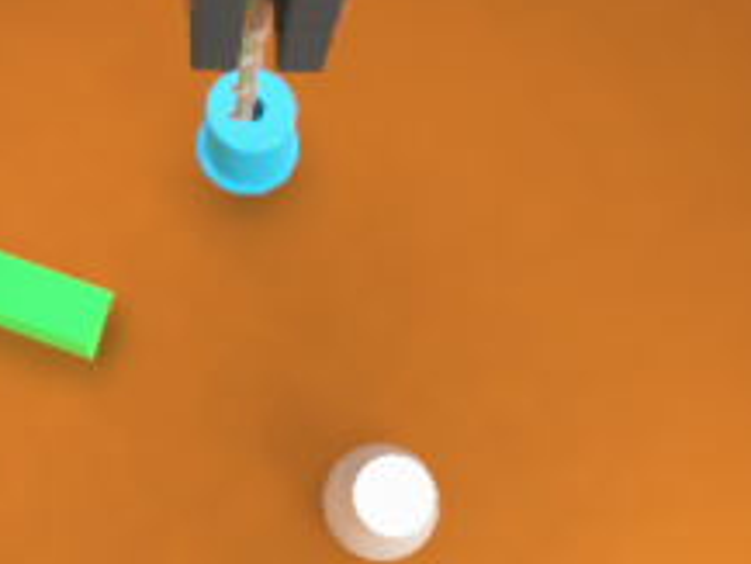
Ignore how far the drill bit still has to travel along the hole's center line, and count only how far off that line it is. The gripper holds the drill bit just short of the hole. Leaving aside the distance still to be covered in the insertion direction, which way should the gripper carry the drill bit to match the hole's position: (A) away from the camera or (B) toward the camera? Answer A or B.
A

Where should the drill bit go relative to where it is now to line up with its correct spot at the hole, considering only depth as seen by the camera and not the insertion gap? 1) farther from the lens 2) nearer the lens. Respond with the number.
1

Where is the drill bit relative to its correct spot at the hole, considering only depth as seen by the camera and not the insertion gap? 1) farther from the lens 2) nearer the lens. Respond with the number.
2

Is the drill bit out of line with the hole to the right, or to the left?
left
